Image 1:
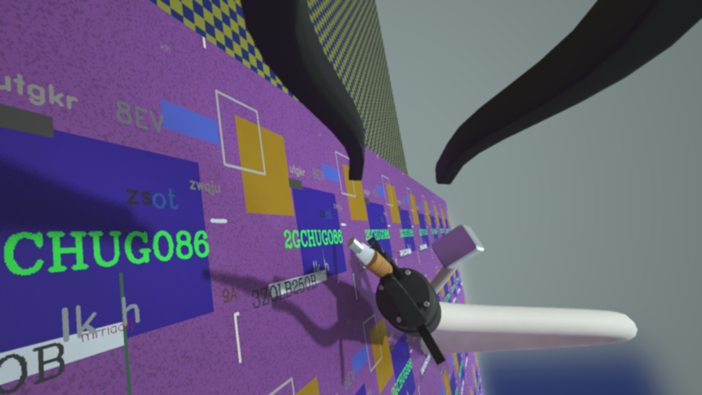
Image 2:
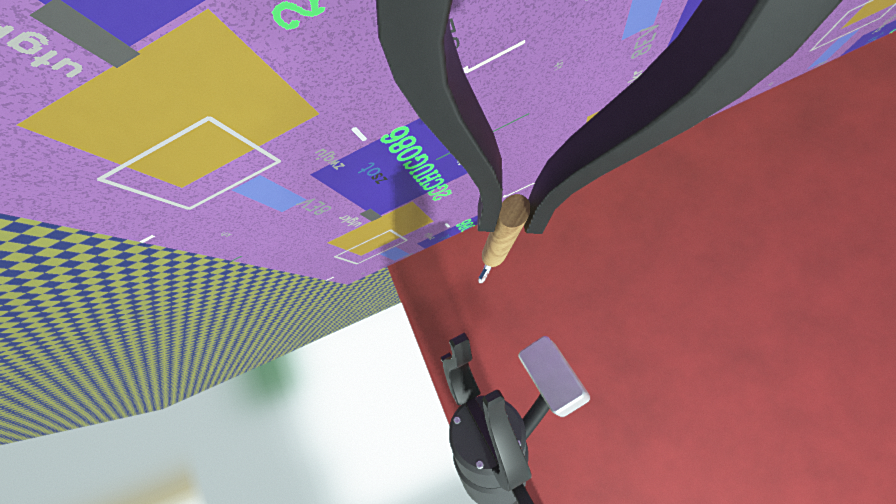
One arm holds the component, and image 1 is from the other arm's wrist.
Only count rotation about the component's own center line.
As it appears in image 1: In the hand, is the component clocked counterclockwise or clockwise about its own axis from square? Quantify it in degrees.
counterclockwise, 29 degrees

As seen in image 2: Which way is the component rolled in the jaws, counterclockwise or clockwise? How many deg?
clockwise, 29 degrees

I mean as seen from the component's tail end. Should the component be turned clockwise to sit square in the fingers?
no

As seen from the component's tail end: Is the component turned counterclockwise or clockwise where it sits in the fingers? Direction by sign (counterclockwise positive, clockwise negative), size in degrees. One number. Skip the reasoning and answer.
-29
